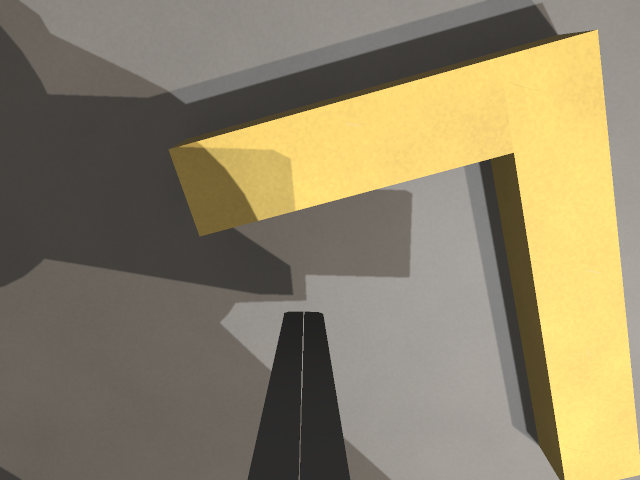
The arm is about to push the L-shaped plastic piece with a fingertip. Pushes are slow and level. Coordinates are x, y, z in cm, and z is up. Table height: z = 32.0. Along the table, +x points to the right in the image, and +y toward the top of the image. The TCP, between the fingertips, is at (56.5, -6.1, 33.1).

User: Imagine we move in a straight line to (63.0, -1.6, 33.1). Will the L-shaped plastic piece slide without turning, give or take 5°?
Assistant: No

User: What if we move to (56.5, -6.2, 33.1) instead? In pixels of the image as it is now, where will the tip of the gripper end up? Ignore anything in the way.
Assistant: (303, 324)

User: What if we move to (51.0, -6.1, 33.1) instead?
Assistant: (52, 322)
